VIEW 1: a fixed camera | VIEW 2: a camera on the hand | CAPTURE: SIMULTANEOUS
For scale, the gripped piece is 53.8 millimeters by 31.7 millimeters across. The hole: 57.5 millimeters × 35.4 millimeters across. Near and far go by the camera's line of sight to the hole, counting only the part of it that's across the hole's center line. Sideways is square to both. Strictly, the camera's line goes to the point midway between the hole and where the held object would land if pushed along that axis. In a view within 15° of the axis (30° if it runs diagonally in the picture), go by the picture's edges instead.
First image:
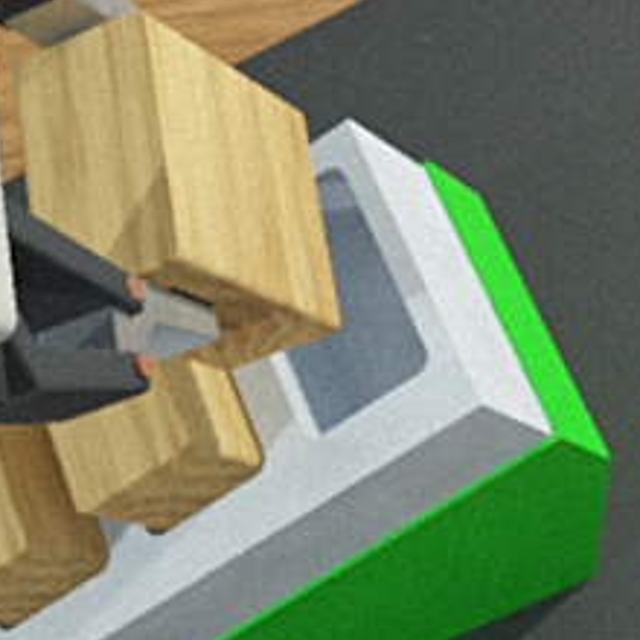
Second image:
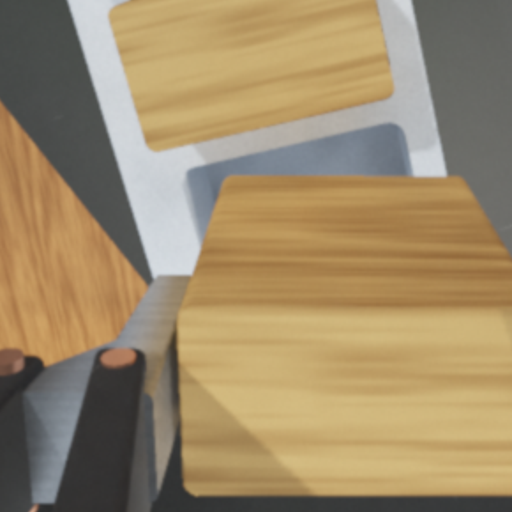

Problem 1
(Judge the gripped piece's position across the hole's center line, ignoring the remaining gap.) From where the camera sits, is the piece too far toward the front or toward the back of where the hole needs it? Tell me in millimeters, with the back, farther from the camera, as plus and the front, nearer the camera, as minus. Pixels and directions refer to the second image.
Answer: -0.7 mm

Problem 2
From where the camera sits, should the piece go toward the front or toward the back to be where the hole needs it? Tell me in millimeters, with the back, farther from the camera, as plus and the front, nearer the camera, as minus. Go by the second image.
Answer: +0.7 mm

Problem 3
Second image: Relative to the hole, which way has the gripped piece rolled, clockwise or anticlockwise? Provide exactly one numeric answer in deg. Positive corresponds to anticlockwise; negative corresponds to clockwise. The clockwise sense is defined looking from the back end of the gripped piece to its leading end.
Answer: -14

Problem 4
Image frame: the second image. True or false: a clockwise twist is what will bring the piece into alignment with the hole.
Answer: False
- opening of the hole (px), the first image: (323, 299)
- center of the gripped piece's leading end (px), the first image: (260, 240)
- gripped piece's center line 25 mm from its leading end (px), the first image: (199, 209)
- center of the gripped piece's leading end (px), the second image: (343, 242)
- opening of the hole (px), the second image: (305, 210)
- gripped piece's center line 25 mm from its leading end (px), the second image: (348, 292)
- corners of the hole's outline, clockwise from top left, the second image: (177, 170), (402, 119), (430, 249), (214, 297)
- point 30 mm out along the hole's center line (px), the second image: (304, 258)
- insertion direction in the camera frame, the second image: [0.00, -0.25, 0.97]
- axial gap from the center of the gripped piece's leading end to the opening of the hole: 24.2 mm
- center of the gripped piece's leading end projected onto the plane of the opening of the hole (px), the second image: (339, 206)
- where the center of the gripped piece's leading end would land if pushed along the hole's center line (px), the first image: (313, 266)

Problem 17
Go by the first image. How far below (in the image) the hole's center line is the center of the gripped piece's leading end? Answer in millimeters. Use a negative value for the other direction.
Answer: -5.8

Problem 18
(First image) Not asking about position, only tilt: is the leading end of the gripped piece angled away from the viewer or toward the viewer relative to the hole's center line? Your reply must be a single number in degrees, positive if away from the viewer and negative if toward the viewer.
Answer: 0
